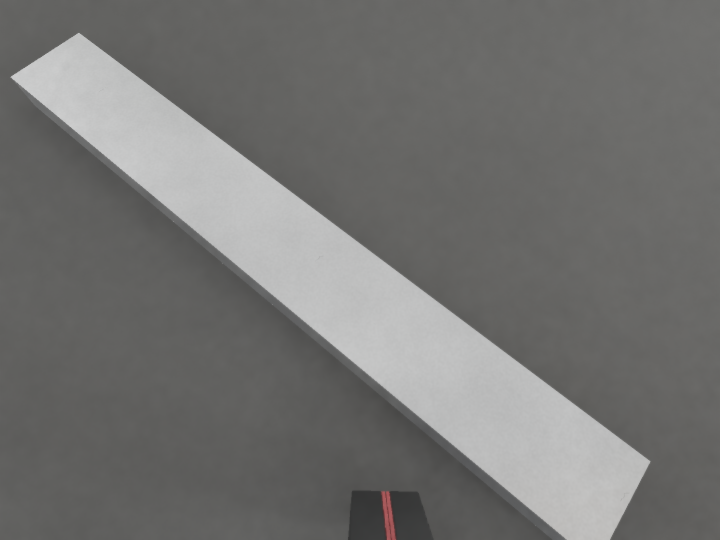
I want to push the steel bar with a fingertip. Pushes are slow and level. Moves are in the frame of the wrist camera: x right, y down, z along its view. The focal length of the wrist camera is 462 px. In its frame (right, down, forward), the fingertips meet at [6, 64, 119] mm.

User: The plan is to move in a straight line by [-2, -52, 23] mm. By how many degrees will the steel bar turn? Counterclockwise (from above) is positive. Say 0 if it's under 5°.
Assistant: 13
